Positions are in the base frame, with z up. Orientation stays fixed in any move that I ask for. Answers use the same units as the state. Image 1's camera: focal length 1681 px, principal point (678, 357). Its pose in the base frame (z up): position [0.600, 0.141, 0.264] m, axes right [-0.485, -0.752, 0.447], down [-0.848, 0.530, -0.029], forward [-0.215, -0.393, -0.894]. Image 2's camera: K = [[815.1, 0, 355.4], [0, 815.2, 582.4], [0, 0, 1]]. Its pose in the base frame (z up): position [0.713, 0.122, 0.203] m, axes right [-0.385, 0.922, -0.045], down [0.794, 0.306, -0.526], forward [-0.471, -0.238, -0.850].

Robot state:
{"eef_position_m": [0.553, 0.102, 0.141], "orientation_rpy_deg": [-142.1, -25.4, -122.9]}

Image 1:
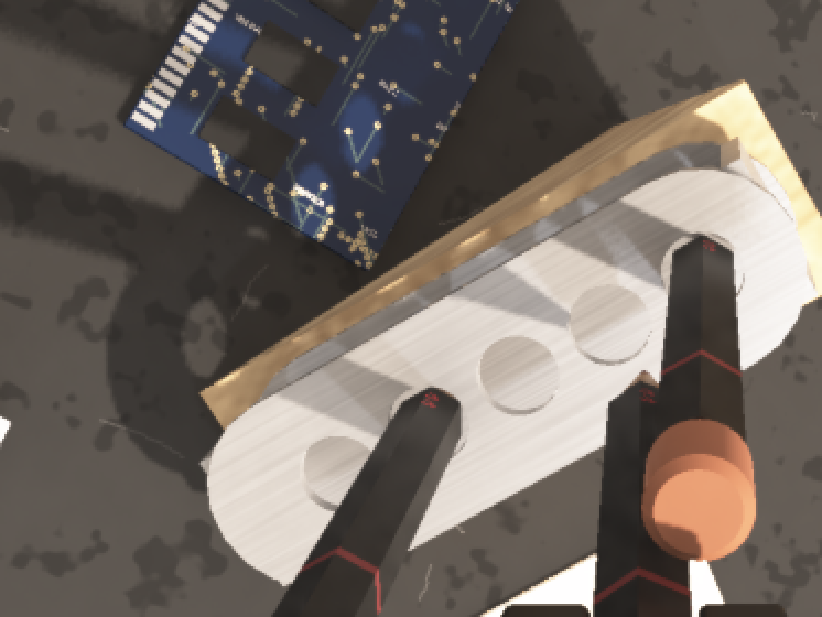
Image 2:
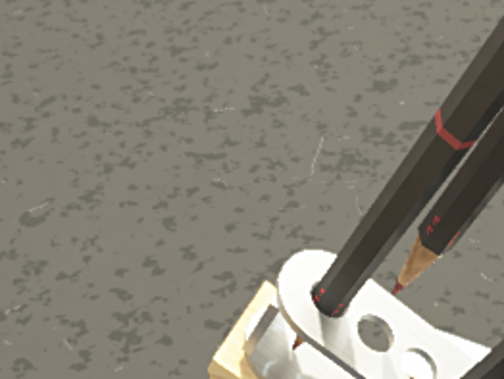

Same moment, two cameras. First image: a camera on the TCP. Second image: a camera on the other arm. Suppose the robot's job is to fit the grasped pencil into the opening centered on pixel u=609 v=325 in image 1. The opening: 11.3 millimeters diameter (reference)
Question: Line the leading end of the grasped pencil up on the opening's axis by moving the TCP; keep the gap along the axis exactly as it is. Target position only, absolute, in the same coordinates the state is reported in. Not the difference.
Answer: [0.559, 0.104, 0.140]
